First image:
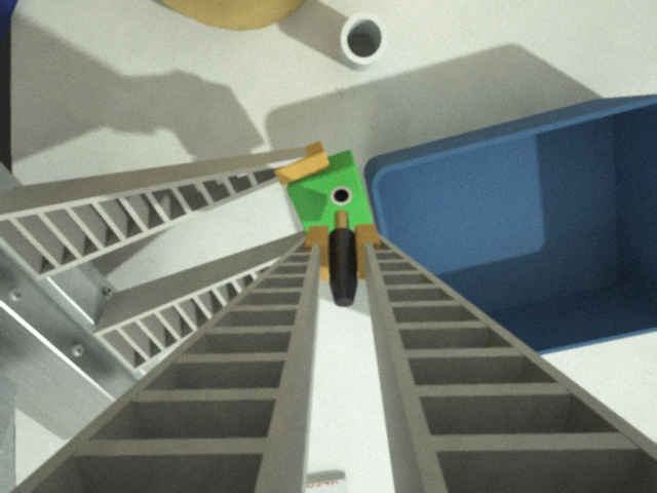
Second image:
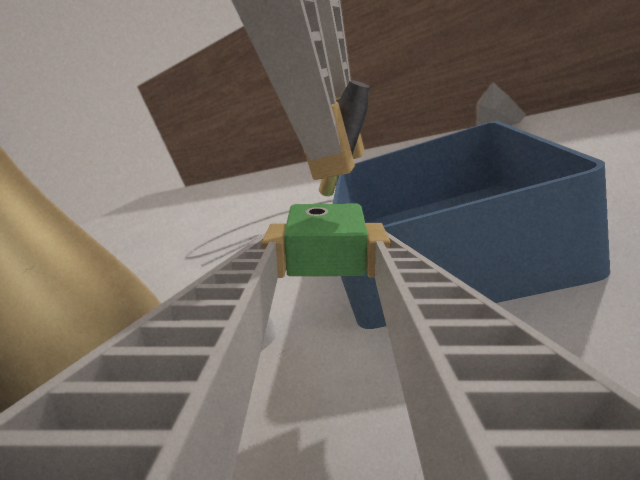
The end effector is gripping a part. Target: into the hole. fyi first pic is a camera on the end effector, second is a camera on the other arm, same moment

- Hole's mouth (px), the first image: [341, 195]
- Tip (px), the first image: [341, 213]
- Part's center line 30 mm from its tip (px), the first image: [343, 280]
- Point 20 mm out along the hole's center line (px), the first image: [344, 223]
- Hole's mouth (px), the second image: [316, 211]
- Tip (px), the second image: [325, 193]
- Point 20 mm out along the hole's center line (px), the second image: [315, 157]
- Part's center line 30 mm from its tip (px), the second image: [351, 110]
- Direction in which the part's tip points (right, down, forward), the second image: [-0.26, 0.80, 0.53]
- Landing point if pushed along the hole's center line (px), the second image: [325, 213]
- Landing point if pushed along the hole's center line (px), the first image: [340, 203]
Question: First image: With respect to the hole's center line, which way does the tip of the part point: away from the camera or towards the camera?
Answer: Towards
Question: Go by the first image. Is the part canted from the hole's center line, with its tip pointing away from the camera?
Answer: No
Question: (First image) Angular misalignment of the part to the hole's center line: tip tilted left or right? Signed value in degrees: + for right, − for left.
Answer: 4
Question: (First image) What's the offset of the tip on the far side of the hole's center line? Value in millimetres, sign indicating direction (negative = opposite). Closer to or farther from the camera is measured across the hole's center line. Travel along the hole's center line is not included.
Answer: 3
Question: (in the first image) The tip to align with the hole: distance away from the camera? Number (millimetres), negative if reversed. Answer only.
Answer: -3
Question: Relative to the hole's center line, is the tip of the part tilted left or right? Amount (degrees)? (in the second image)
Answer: Left, 16°
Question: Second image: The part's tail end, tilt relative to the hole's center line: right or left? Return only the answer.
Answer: Right
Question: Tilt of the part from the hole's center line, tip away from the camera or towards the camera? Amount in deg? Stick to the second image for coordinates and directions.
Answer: Away, 7°
